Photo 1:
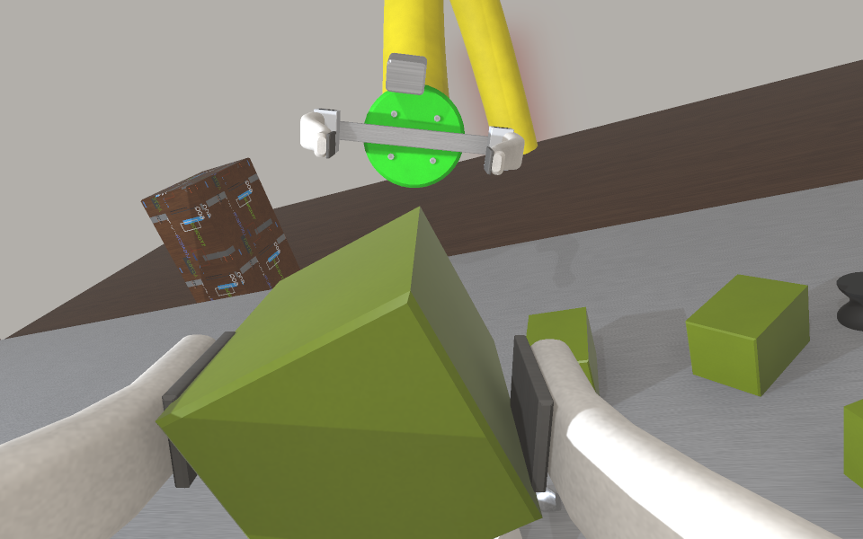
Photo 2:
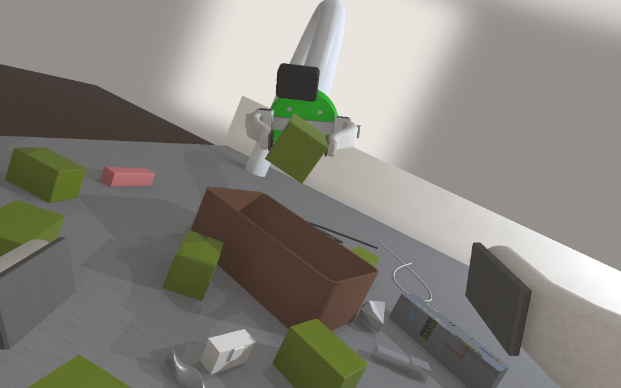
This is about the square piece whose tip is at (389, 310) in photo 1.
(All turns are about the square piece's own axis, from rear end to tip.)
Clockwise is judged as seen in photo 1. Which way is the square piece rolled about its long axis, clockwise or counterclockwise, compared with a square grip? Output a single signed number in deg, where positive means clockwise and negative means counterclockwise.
-29
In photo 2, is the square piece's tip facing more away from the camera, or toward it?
Toward
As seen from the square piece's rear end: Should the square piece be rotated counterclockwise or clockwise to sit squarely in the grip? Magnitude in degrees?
Clockwise, 29°
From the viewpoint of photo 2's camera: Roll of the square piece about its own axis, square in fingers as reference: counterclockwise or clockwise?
Clockwise
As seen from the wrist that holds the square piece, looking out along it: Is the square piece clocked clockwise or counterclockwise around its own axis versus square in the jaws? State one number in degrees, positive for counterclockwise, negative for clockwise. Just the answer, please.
29
